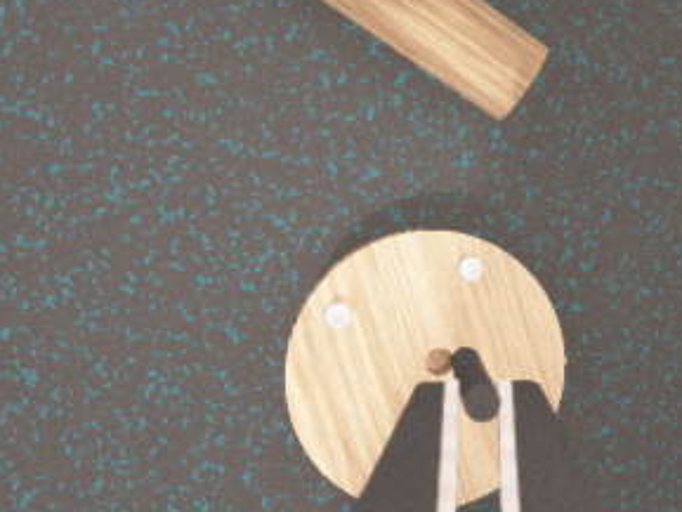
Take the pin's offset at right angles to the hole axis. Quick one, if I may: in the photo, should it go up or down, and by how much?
Down, 6.7 mm
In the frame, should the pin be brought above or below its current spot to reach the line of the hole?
Below
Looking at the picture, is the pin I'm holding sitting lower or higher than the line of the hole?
higher
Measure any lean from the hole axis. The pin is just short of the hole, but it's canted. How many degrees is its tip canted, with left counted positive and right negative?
-7°
